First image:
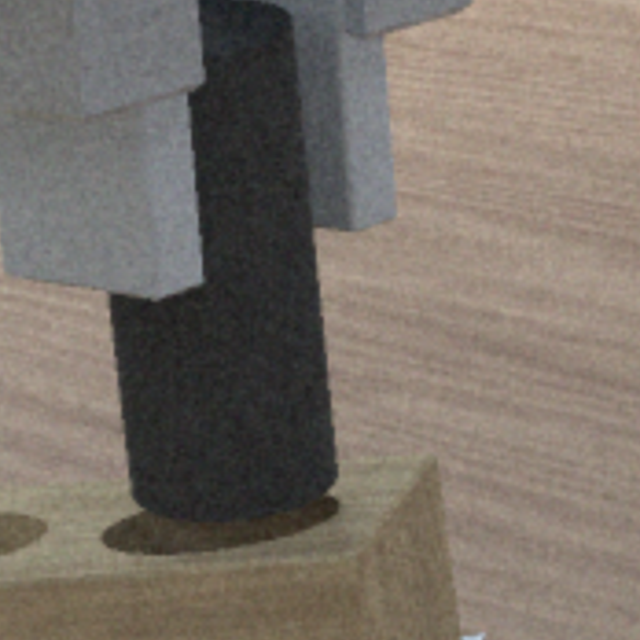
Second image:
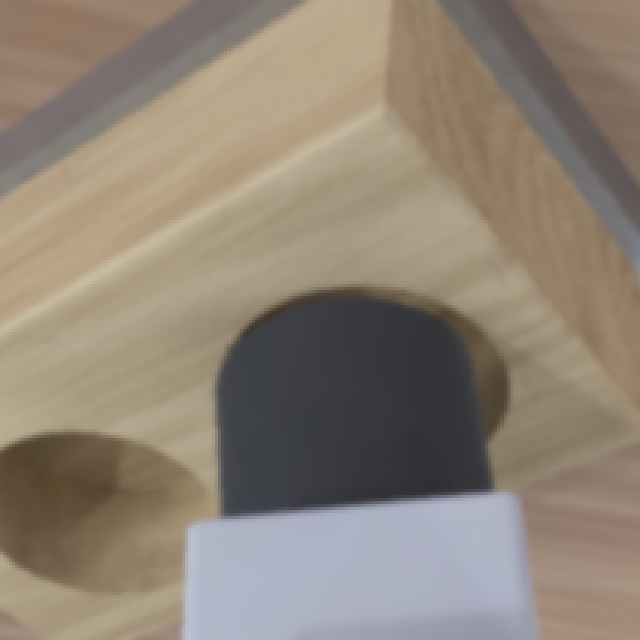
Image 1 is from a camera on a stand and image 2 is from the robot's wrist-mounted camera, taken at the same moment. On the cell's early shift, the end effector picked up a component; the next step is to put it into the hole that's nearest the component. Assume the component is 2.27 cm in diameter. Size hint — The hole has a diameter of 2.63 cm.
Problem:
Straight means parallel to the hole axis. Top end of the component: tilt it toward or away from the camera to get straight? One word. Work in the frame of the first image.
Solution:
away
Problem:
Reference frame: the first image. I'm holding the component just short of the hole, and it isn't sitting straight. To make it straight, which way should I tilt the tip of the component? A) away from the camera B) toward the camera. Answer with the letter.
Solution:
B
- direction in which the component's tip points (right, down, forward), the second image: [-0.03, -0.82, 0.58]
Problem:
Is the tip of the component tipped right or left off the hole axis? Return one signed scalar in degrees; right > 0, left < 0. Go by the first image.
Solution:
-2
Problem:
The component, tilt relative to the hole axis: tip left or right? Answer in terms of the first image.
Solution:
left
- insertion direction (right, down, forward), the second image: [0.12, -0.78, 0.61]
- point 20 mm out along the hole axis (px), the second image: (351, 567)
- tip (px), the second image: (343, 388)
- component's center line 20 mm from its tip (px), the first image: (216, 310)
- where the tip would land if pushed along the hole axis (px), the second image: (345, 362)
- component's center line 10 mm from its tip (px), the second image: (354, 478)
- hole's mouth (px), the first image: (220, 521)
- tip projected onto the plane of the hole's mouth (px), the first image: (239, 510)
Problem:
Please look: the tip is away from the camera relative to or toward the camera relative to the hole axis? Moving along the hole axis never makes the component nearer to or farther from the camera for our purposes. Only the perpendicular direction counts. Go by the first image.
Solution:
away
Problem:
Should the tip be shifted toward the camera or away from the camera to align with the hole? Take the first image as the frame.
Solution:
toward
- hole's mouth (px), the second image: (362, 394)
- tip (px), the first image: (235, 482)
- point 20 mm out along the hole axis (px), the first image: (193, 343)
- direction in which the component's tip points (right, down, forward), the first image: [0.05, 0.91, 0.40]
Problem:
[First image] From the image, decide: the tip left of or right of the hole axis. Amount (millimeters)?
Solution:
right, 2.1 mm
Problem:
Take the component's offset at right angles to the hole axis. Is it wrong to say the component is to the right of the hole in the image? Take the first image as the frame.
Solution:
No
